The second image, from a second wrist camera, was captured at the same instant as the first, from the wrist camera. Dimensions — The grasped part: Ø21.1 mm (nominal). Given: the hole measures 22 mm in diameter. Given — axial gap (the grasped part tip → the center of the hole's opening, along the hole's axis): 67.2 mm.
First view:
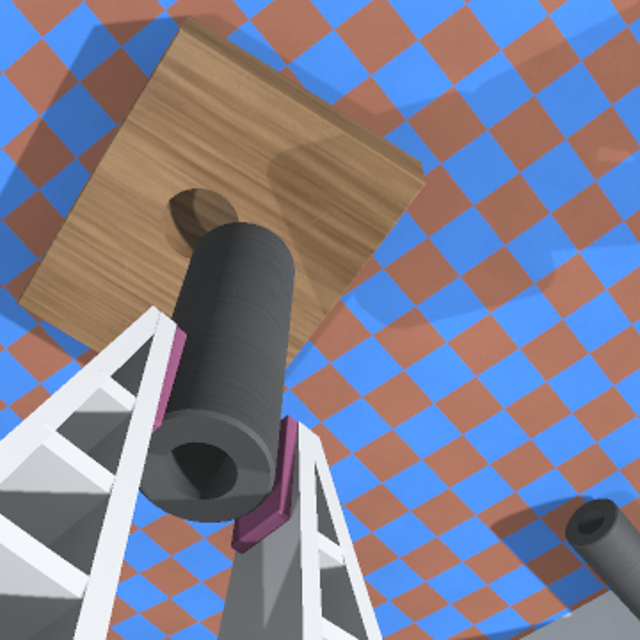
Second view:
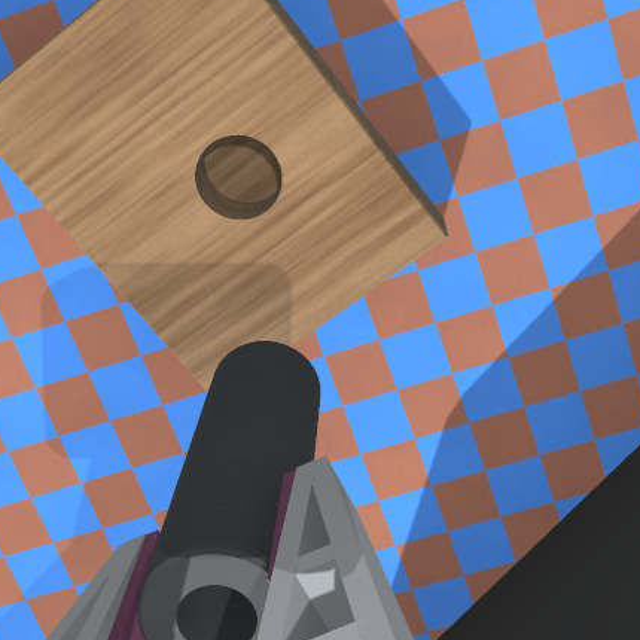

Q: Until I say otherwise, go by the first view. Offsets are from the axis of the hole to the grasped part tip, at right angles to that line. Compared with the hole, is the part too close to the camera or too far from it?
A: Too close

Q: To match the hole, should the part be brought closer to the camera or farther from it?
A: Farther

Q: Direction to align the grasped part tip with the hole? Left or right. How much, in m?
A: left, 0.0122 m

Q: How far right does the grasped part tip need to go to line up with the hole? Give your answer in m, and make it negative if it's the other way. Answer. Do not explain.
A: -0.0122
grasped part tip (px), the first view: [242, 269]
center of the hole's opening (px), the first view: [200, 225]
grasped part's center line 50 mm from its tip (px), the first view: [212, 414]
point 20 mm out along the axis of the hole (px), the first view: [189, 257]
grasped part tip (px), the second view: [266, 391]
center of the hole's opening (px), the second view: [238, 178]
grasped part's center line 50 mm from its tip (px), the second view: [231, 551]
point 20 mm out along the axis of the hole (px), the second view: [227, 199]
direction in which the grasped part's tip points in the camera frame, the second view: [0.02, -0.30, 0.95]
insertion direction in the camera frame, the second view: [0.02, -0.30, 0.95]
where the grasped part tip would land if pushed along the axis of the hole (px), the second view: [292, 270]
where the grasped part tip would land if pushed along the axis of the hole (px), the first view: [266, 155]
